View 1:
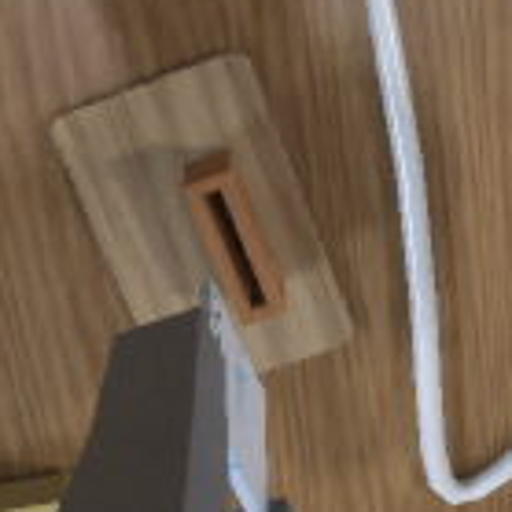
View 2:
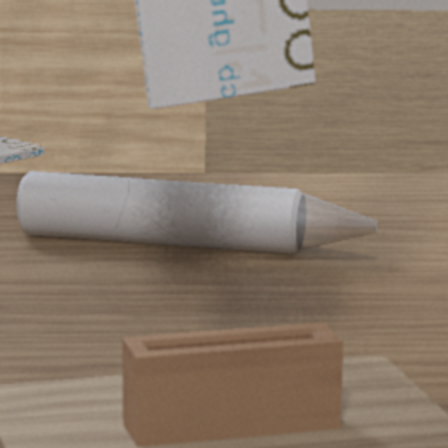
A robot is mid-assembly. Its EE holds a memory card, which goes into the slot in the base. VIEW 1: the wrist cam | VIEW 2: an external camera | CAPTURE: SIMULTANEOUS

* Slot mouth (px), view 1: (236, 251)
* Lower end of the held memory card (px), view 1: (233, 339)
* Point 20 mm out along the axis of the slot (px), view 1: (237, 295)
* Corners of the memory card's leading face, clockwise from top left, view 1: (199, 283), (212, 279), (264, 392), (252, 396)
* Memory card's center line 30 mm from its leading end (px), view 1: (231, 458)
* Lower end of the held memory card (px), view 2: (232, 95)
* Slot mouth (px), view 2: (232, 339)
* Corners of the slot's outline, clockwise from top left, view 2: (146, 342), (311, 329), (317, 336), (151, 349)
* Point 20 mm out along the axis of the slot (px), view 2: (234, 206)
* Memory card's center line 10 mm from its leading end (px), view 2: (224, 24)
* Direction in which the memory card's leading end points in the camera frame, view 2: [0.10, 0.94, 0.33]
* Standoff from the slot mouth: 36 mm
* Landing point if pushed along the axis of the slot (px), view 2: (229, 337)
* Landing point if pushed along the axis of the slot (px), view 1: (231, 253)

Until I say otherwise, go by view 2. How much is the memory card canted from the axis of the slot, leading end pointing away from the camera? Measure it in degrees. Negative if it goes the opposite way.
-2

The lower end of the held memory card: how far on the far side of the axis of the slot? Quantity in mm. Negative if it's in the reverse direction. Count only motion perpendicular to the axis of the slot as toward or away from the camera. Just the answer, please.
1

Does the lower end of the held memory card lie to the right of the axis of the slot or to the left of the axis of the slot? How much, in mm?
0 mm

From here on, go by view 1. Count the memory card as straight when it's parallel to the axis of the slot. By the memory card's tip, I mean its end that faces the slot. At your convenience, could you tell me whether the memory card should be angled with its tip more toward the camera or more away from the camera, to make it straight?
Away

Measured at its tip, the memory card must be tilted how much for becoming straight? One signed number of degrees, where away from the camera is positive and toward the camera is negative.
+7°
